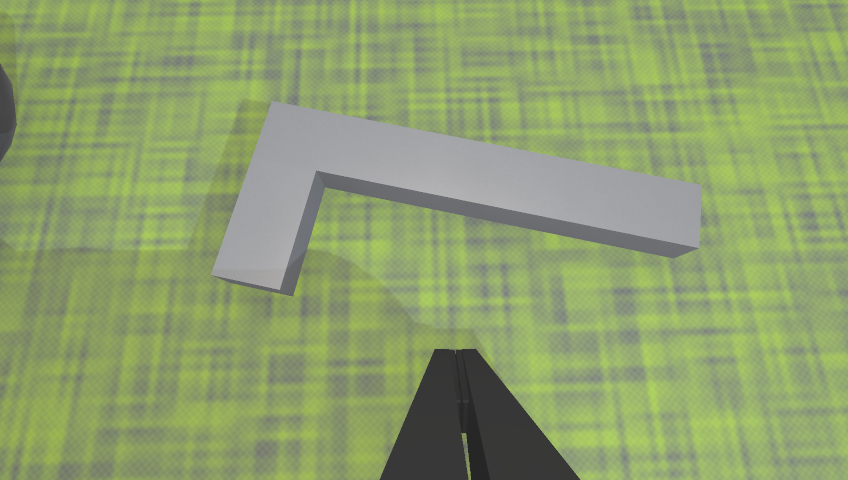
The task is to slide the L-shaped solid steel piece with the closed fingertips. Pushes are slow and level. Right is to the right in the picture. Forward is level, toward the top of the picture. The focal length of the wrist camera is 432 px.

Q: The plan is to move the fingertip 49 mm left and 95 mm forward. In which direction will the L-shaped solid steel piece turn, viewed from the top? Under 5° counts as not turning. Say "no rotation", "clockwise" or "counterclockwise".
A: clockwise

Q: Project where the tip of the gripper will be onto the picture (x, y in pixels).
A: (306, 73)

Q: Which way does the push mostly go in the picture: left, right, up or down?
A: up
